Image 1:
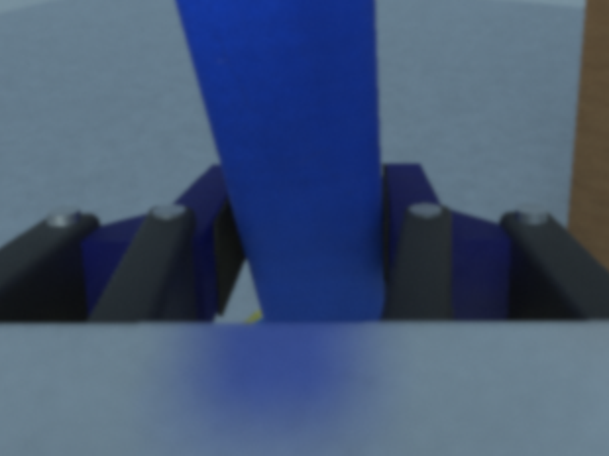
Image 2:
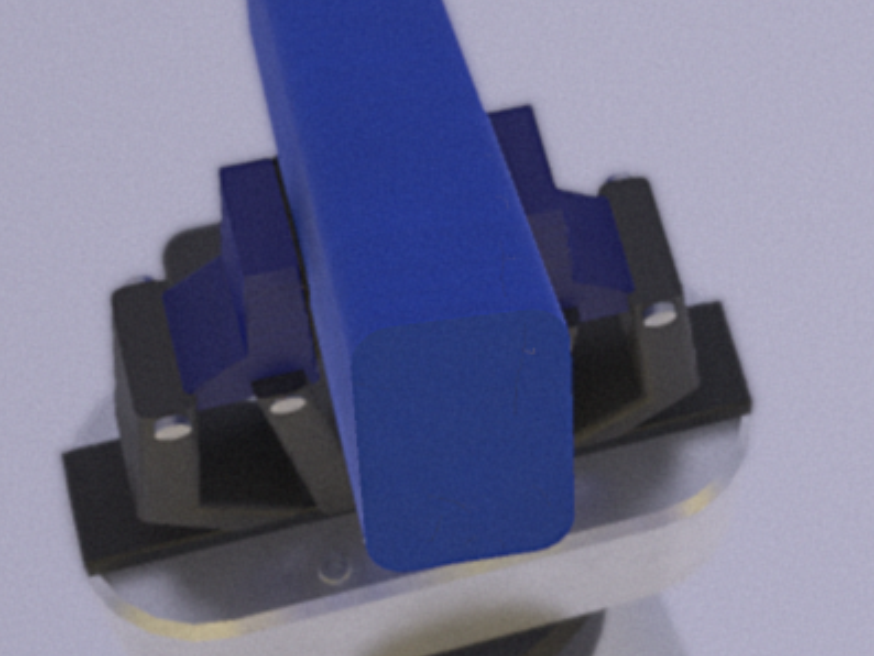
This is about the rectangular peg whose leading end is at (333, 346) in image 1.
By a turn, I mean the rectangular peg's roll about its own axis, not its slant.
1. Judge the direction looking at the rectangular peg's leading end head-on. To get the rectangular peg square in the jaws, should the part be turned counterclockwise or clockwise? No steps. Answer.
Counterclockwise
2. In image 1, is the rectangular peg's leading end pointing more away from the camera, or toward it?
Away
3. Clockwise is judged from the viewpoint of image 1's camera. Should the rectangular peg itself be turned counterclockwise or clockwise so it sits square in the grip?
Clockwise
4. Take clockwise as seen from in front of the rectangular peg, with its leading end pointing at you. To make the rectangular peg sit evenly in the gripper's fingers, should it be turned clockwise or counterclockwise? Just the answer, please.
Counterclockwise
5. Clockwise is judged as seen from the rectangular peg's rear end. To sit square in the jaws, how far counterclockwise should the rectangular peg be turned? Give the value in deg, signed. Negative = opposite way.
-6
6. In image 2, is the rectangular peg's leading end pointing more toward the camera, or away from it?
Toward
